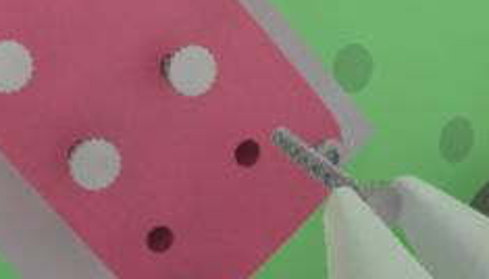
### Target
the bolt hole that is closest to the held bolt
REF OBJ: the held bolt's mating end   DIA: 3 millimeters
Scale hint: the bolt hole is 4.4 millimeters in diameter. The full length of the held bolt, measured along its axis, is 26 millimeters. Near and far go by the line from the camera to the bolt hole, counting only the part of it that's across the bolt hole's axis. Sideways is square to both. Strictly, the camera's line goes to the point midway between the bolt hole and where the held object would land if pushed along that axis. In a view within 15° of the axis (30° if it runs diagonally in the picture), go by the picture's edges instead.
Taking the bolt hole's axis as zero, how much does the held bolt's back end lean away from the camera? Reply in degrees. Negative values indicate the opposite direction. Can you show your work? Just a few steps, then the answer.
If it were straight, the held bolt would be seen about 26° from end-on
It's seen about 38° from end-on
Its back end leans 38 - 26 = 12° further from the camera, so its tip points nearer to the camera
Answer: 12
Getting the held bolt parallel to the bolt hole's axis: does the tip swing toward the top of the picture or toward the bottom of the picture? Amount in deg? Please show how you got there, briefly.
Tip at (279,136)
20 mm back along its center line: (352,193)
If it were straight, that would be at (343,154)
The difference has a component of 33.2 px toward the bottom of the picture
At about 8.26 px/mm, that's 33.2 / 8.26 = 4.0 mm
Its back end leans asin(4.0 / 20) = 12° that way, so its tip points toward the top of the picture
Answer: down, 12°
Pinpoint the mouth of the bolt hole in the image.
(247,153)
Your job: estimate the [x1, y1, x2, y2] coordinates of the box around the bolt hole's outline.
[234, 139, 260, 167]
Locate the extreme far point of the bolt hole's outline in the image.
(259,157)
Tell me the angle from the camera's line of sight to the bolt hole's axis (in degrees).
24°
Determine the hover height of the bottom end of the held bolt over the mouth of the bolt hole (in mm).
9.1 mm
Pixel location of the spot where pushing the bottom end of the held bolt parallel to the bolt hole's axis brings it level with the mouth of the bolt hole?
(255,129)
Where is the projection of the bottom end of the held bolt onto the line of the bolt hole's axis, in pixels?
(270,162)
